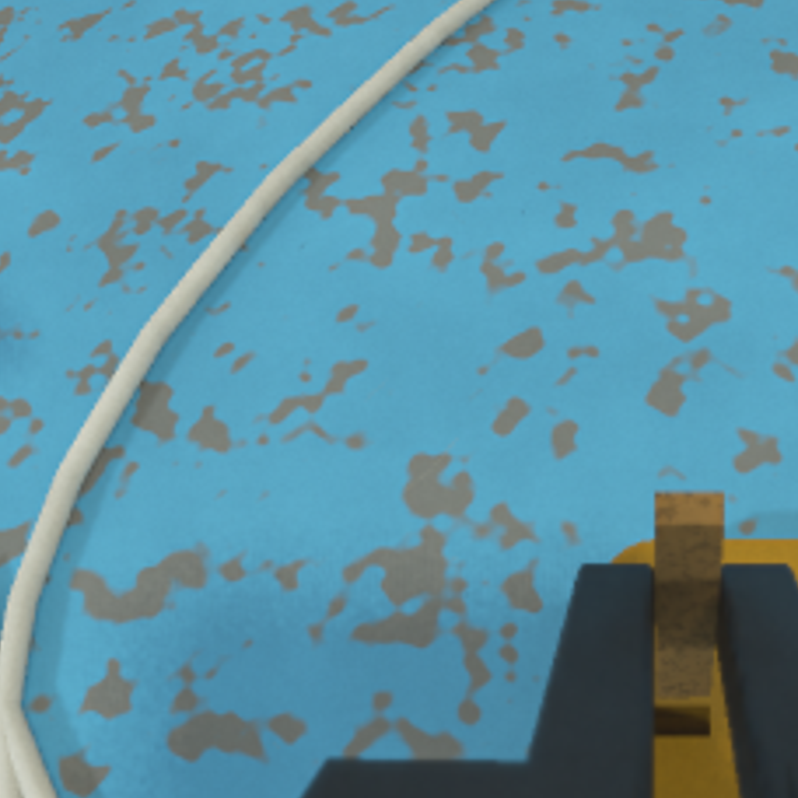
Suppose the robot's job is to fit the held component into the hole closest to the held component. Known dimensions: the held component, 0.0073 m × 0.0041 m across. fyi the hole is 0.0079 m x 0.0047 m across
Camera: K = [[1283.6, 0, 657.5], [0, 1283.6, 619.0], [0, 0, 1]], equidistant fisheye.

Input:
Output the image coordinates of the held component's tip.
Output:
[683, 683]
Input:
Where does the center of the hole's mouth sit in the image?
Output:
[682, 720]
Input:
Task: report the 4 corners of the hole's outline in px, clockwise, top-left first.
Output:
[654, 705], [710, 705], [710, 736], [654, 736]
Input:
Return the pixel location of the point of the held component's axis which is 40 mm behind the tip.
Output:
[688, 537]
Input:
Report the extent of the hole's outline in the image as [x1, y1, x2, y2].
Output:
[654, 705, 710, 736]
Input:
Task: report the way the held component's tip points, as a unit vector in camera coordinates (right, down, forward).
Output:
[0.01, 0.44, 0.90]
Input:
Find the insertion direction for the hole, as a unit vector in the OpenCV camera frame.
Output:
[0.00, 0.44, 0.90]
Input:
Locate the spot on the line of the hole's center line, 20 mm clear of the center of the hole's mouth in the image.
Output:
[685, 662]
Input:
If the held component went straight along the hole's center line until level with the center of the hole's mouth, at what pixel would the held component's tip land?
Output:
[682, 707]
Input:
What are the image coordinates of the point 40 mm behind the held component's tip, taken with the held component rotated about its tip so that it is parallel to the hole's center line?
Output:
[690, 537]
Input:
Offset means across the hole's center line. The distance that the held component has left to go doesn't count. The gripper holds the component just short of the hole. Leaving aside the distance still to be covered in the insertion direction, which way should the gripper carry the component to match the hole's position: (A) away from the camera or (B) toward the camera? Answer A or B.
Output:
B
